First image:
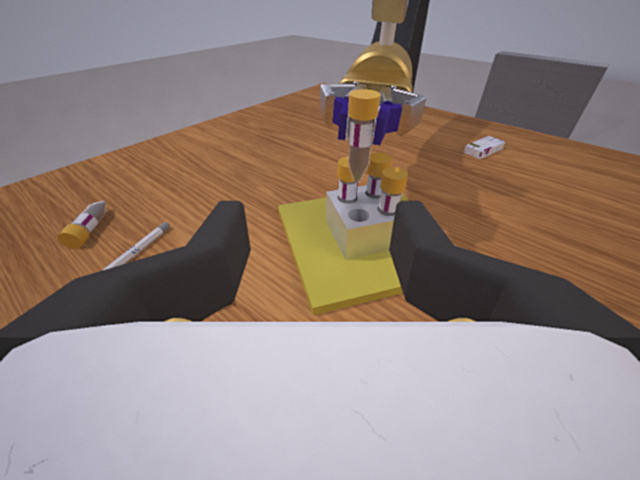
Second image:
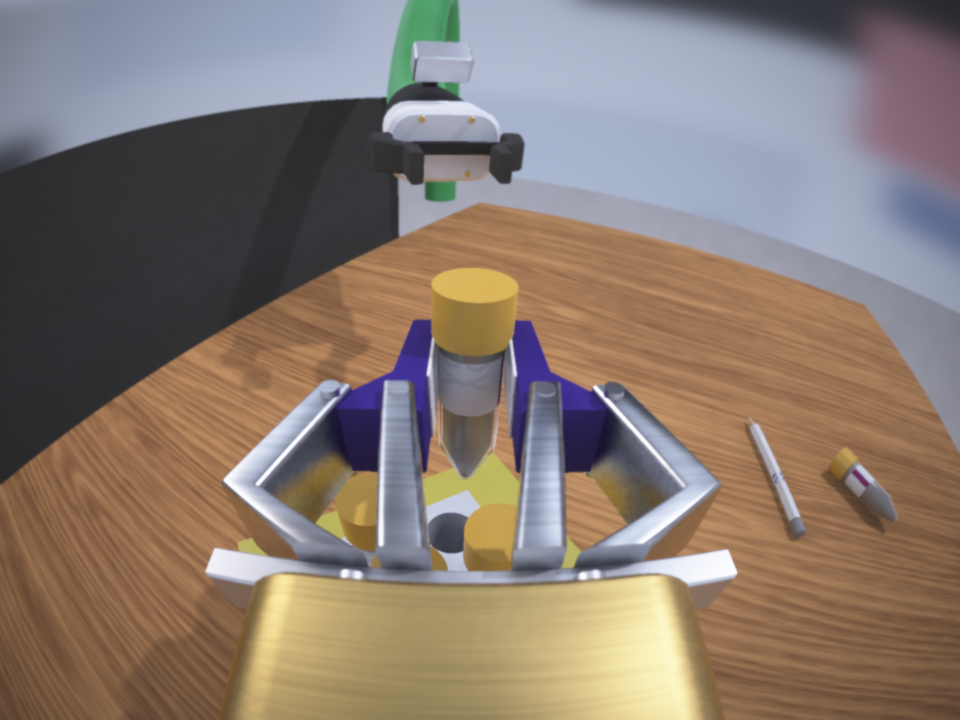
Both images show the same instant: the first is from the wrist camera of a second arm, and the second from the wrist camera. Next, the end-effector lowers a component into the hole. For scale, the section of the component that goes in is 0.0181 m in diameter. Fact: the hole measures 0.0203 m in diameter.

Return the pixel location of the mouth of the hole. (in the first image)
(358, 215)
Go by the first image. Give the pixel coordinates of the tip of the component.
(356, 181)
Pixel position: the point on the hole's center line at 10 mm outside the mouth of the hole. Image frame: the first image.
(359, 206)
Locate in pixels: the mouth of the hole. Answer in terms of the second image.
(451, 532)
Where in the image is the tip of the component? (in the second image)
(465, 474)
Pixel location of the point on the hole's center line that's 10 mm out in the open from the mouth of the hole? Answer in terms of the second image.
(451, 517)
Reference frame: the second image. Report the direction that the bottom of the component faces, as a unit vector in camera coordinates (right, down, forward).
[-0.05, 0.83, 0.55]
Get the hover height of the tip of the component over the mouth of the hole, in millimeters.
35.0 mm
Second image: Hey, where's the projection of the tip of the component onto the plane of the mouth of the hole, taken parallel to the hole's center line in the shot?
(463, 532)
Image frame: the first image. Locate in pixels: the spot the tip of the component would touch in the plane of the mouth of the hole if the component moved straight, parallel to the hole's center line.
(353, 214)
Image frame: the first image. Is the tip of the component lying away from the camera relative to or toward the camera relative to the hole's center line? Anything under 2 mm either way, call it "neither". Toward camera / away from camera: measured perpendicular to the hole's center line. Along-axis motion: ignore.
neither
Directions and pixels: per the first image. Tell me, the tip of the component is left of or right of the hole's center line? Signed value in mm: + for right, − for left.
-4.7
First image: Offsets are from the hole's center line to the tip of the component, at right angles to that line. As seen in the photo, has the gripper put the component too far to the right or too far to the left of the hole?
It has put it too far to the left.
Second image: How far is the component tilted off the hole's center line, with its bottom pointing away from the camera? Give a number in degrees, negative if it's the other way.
0.0
